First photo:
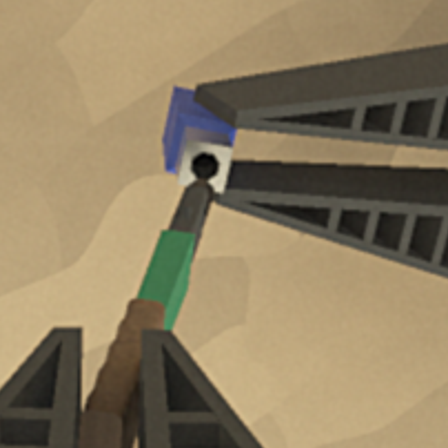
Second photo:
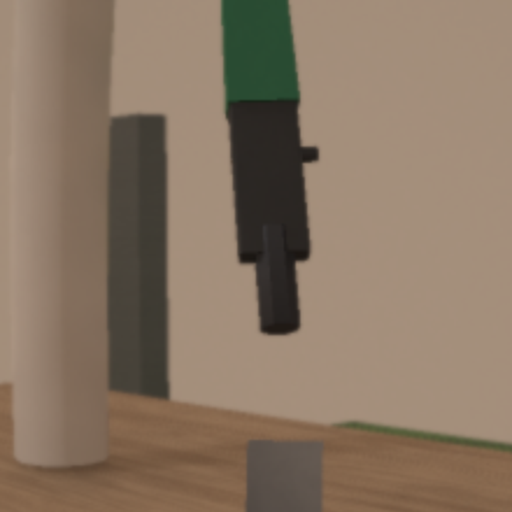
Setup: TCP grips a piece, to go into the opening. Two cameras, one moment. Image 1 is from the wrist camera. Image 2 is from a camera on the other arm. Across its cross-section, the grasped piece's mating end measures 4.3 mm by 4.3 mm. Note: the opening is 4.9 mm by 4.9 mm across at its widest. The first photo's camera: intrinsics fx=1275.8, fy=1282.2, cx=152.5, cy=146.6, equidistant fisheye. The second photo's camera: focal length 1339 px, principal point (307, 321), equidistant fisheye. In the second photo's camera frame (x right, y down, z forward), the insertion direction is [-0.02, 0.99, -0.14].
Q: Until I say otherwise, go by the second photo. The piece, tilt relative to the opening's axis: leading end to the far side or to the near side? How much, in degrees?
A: near side, 10°
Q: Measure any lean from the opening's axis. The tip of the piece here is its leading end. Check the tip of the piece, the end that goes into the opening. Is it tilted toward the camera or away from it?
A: Toward the camera
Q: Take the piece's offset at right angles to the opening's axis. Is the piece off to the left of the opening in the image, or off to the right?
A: It's off to the left.
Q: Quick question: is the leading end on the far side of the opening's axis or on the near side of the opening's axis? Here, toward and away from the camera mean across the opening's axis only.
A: far side
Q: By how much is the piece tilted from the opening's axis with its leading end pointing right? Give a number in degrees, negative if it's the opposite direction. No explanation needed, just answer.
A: +6
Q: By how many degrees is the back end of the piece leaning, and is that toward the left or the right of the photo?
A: 6°, toward the left.
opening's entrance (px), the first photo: (205, 166)
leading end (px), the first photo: (201, 191)
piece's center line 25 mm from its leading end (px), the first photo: (176, 254)
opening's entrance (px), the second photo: (285, 442)
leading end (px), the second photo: (280, 329)
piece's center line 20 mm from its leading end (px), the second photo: (266, 160)
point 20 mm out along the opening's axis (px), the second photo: (289, 256)
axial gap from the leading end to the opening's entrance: 12.2 mm
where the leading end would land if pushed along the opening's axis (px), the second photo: (278, 442)
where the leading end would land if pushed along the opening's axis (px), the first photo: (197, 169)
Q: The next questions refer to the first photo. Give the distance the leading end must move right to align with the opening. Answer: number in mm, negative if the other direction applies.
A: +1.4
